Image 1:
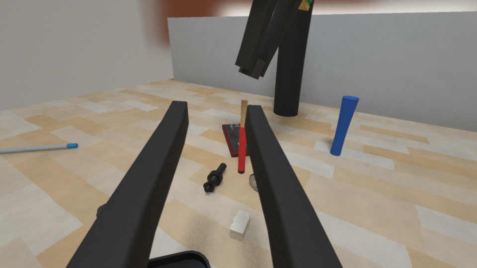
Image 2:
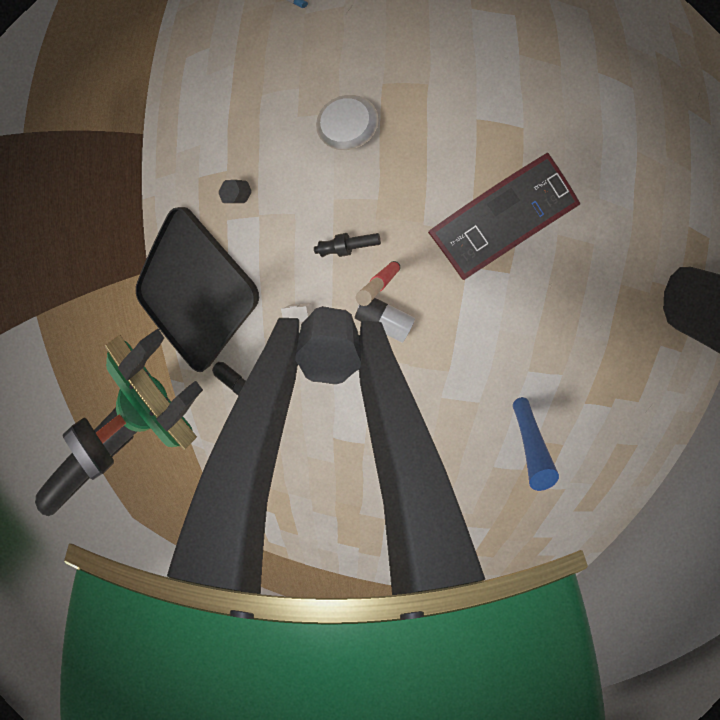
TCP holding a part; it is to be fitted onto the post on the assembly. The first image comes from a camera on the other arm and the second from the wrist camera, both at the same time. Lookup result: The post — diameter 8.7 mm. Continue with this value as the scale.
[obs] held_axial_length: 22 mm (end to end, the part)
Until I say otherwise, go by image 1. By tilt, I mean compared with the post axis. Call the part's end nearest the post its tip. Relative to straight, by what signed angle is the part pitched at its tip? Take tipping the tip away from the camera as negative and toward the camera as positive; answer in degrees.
+10°
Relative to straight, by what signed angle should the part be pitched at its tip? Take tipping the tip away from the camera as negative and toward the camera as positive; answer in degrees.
-10°
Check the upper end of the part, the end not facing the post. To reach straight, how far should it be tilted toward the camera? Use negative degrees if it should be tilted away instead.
10°
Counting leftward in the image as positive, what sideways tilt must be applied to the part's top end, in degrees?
20°
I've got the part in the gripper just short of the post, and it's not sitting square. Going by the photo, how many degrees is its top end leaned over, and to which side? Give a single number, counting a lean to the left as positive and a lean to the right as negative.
-20°
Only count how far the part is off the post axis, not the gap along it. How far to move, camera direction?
10.2 mm away from the camera.
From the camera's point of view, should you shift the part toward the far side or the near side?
The far side
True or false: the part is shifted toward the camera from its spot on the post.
True
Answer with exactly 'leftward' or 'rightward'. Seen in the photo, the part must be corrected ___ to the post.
leftward
